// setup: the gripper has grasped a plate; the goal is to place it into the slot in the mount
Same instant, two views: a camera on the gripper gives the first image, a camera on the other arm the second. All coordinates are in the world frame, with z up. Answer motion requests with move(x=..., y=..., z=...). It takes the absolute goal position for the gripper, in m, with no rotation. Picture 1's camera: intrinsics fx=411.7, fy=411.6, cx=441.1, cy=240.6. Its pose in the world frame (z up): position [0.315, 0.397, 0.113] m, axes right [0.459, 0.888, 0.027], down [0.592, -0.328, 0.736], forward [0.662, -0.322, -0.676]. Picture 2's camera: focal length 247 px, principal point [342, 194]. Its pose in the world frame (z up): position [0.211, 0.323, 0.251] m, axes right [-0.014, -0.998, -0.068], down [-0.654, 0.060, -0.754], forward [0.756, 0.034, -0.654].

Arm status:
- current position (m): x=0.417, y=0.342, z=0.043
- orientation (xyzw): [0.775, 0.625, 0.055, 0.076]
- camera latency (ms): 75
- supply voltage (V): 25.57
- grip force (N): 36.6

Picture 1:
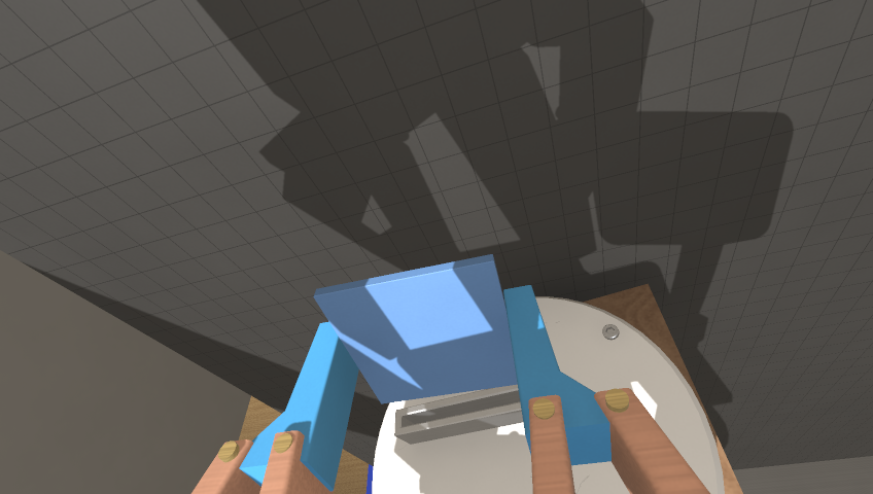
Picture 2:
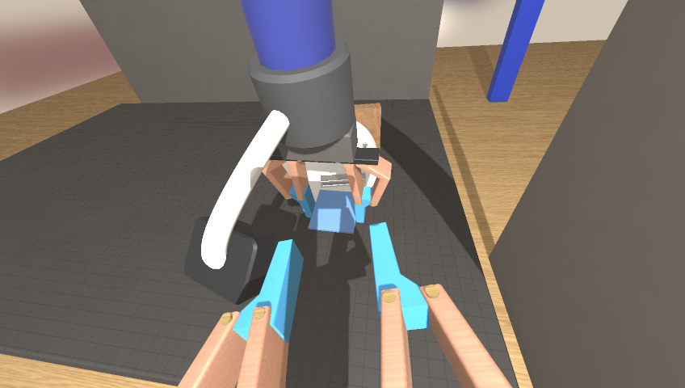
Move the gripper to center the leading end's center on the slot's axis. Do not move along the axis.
move(x=0.417, y=0.338, z=0.043)
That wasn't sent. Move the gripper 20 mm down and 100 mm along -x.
move(x=0.317, y=0.342, z=0.023)
